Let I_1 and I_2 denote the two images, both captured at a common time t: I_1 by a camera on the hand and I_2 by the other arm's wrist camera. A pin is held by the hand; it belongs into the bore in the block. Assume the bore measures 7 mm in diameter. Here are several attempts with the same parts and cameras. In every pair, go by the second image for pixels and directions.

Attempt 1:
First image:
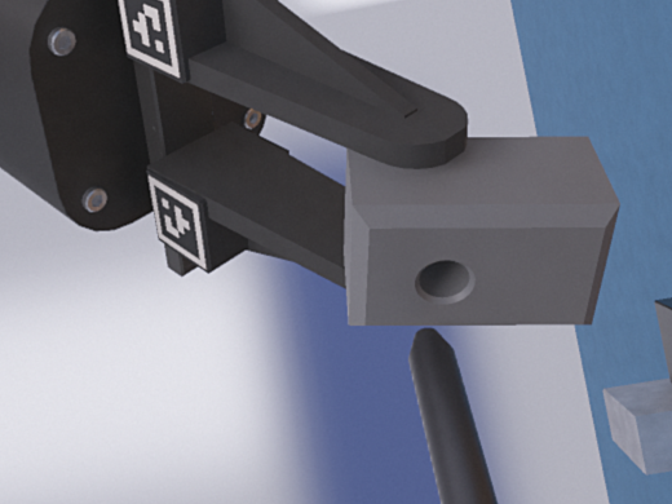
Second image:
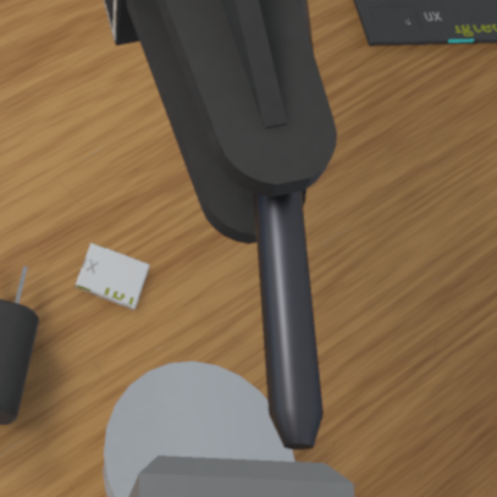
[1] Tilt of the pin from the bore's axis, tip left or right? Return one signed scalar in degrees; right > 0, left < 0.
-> 0
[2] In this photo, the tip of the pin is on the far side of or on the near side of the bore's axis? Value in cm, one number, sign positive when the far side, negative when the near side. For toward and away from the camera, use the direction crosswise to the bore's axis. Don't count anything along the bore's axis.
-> -0.10
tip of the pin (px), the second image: [298, 446]
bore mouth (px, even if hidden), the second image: [232, 470]

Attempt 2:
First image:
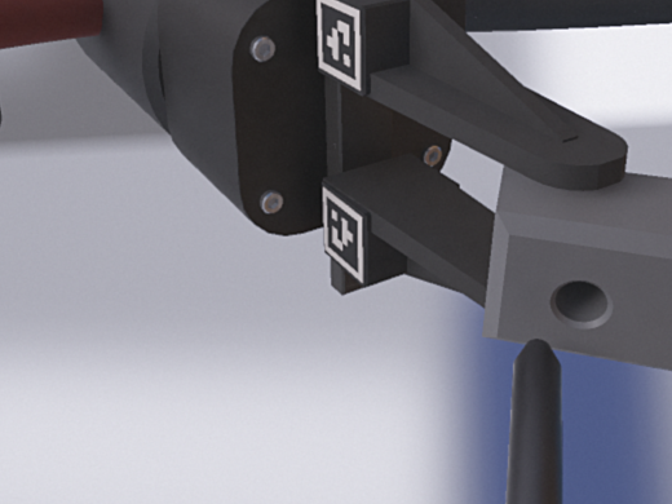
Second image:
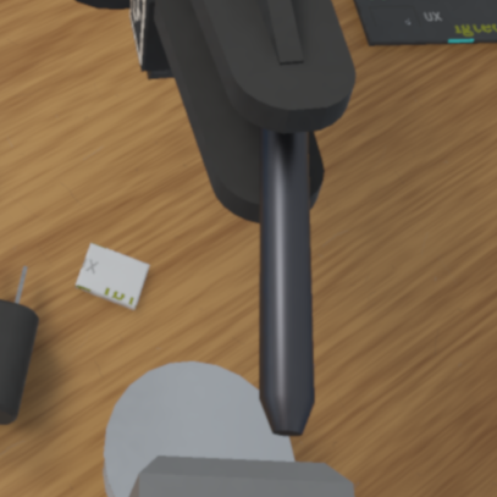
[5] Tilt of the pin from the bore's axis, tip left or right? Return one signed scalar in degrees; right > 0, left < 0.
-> -3
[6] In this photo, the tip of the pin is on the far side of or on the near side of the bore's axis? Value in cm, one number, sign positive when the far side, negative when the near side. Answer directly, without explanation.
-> -0.39
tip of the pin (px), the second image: [287, 433]
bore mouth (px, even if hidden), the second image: [232, 470]
